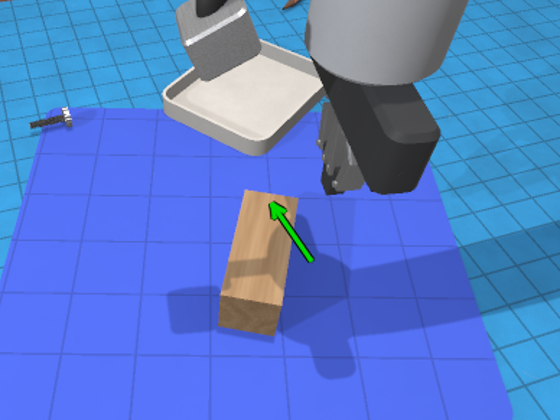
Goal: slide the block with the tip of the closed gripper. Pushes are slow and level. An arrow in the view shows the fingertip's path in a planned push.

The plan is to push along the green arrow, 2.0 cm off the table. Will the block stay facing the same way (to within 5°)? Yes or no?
No
